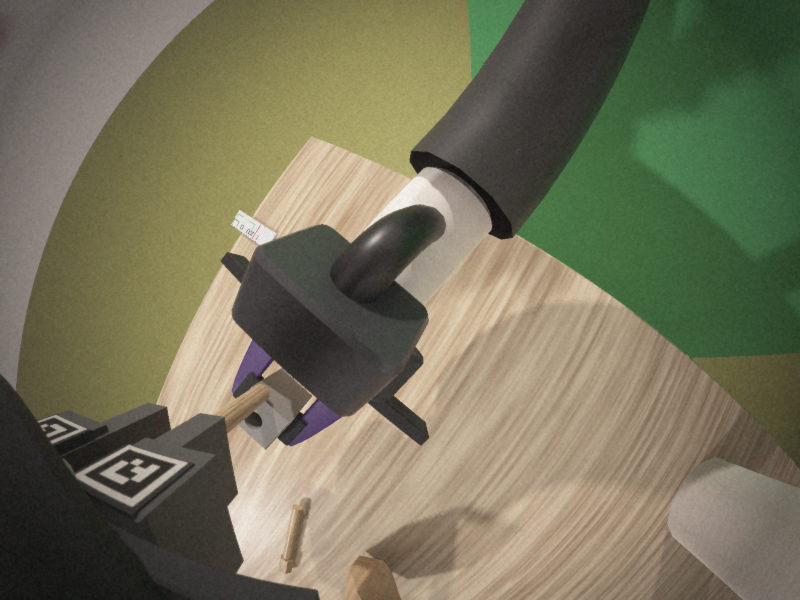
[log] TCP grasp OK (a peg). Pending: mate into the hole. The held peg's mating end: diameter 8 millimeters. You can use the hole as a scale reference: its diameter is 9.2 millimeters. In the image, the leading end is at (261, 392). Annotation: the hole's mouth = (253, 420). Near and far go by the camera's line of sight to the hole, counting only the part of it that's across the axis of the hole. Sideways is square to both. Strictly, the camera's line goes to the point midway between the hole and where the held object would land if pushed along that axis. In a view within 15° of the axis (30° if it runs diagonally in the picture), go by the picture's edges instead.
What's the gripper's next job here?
Shift the peg 7 mm toward the bottom of the picture and 14 mm further from the camera. Then slide it straight in.
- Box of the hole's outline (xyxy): [244, 411, 262, 429]
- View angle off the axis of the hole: 33°
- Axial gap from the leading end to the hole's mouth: 1 mm
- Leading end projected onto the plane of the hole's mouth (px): (262, 392)
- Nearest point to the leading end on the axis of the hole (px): (252, 421)
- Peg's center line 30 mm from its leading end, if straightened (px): (230, 415)
